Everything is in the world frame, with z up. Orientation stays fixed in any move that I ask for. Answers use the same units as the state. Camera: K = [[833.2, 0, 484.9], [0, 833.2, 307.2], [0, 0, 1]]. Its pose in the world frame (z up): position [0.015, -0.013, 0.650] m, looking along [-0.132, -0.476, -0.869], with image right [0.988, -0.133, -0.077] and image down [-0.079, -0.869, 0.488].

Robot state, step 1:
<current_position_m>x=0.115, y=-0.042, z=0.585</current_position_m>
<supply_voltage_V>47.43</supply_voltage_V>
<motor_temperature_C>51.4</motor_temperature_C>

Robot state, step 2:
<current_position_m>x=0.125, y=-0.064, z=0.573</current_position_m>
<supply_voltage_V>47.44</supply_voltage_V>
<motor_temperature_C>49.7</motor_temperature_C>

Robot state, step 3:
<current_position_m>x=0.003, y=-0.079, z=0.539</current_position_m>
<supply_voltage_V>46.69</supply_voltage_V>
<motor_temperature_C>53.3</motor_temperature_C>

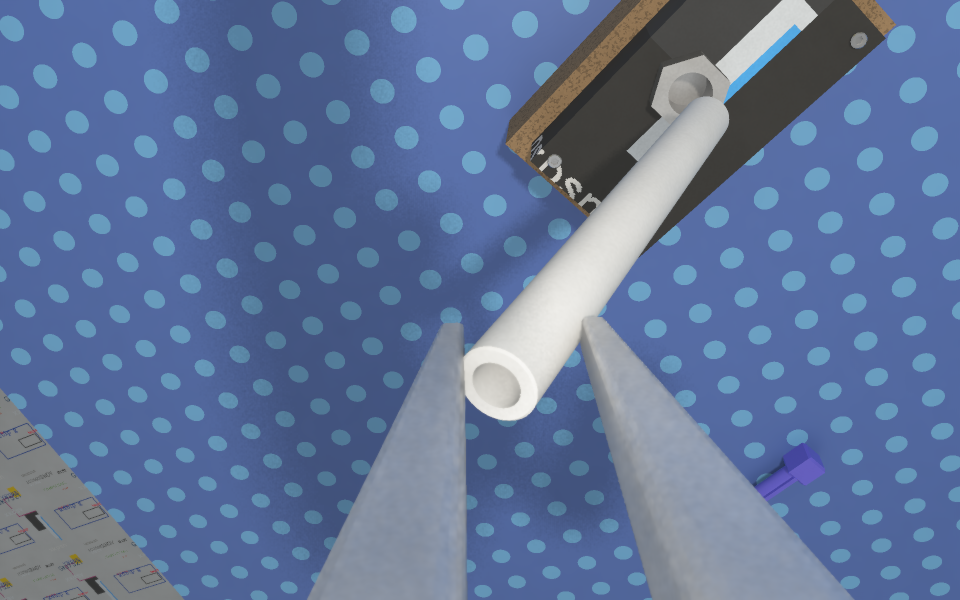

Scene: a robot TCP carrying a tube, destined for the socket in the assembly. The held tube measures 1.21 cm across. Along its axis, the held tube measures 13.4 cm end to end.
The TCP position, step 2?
x=0.125, y=-0.064, z=0.573
